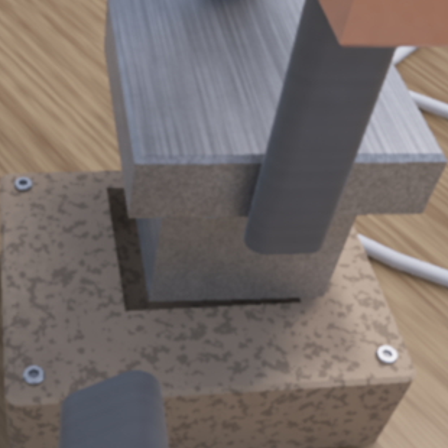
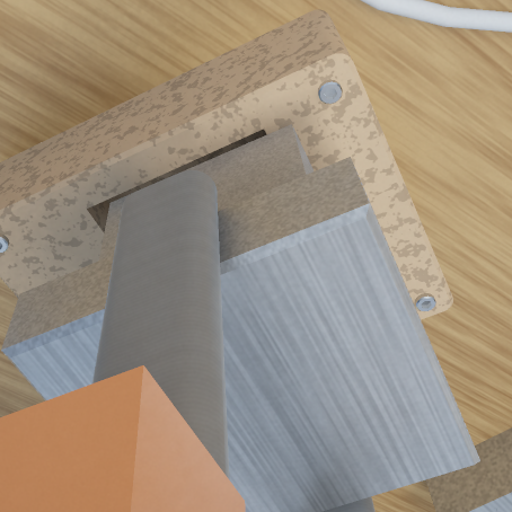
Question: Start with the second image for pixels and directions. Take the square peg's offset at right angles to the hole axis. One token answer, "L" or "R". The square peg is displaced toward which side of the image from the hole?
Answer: R
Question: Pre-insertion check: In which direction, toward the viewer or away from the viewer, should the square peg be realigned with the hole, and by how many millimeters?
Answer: Away from the viewer, 1.8 mm
